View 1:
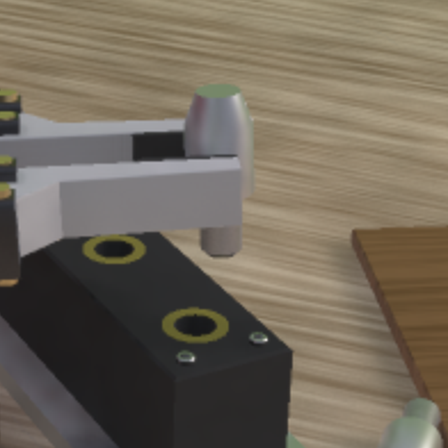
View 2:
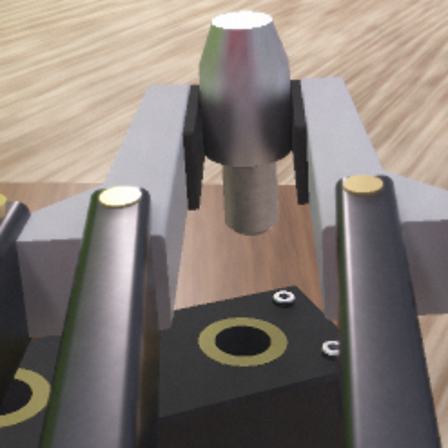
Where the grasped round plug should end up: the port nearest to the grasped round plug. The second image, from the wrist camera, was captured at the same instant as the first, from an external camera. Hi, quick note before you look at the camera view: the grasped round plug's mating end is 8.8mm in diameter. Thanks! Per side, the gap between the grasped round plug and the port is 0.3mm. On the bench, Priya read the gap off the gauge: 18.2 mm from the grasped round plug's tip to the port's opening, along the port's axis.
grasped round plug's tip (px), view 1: (221, 252)
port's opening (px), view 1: (195, 325)
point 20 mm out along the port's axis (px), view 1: (198, 243)
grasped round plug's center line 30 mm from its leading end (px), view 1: (218, 116)
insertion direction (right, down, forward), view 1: [-0.04, 0.84, 0.54]
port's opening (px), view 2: (243, 341)
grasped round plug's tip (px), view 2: (252, 226)
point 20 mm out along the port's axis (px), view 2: (248, 229)
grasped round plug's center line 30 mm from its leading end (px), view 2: (243, 53)
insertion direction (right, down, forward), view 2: [-0.06, 0.97, 0.25]
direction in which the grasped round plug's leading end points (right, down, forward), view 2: [0.03, 0.95, 0.31]
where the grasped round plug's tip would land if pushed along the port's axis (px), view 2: (247, 325)
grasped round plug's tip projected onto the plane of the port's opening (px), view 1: (218, 326)
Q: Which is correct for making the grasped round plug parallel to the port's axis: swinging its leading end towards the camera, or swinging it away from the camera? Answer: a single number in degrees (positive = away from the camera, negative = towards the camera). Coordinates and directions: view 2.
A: -3.0
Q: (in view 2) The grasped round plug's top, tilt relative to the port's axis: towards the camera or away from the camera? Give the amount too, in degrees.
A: towards, 3.0 degrees
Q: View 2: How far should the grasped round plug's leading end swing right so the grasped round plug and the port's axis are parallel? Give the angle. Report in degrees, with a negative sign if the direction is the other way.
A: -5.1
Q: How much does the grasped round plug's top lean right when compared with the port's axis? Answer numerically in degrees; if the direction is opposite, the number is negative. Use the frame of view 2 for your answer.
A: -5.1
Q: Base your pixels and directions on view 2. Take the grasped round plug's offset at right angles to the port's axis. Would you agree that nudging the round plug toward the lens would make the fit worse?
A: No
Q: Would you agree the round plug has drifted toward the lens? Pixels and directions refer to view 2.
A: No
